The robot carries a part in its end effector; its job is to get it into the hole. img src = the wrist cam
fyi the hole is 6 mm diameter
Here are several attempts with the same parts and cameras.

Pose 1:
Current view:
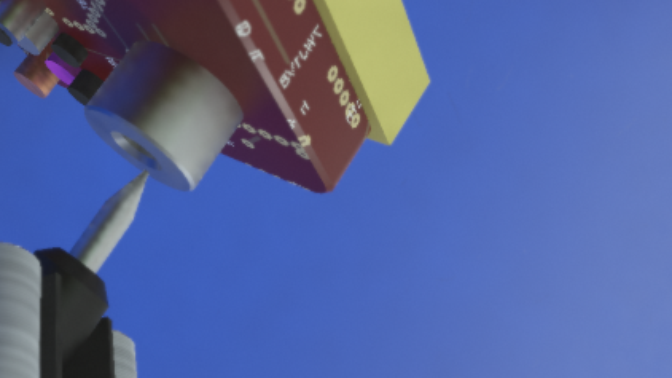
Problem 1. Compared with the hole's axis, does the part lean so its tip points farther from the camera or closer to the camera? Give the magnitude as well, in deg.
0°
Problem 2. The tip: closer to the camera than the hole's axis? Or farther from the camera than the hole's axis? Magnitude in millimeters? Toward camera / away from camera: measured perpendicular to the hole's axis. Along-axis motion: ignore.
2.8 mm farther

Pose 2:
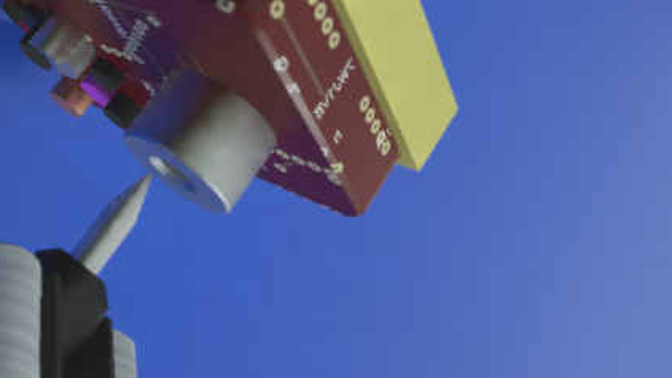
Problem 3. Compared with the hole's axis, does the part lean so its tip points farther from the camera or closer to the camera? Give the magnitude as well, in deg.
0°
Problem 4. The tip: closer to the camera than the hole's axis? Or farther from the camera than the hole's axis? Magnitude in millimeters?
2.5 mm closer
